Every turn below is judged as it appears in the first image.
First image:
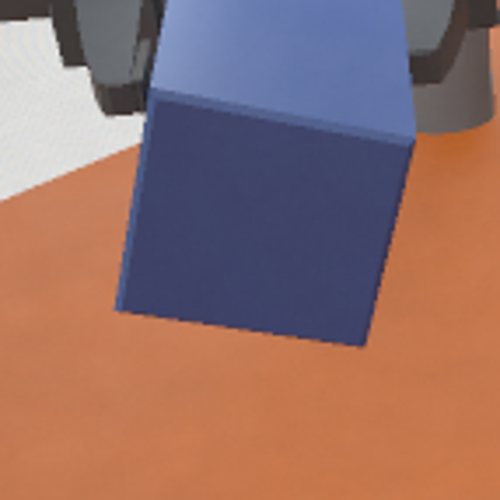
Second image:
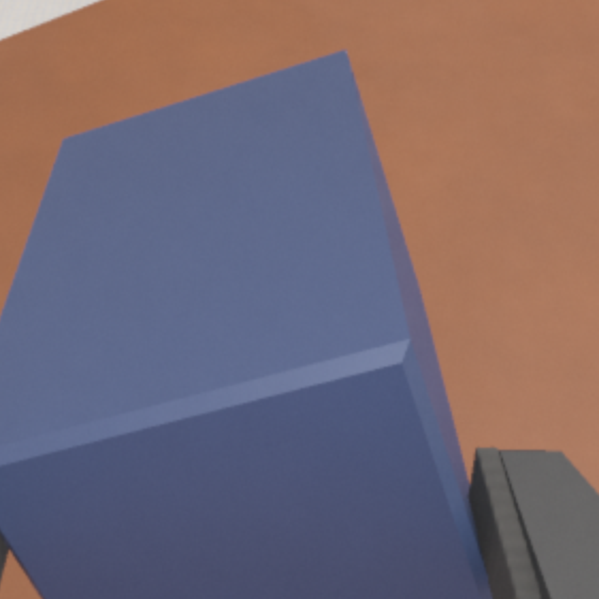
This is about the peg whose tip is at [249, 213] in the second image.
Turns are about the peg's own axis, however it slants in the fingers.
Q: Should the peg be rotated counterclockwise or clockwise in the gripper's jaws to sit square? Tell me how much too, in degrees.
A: Counterclockwise, 19°
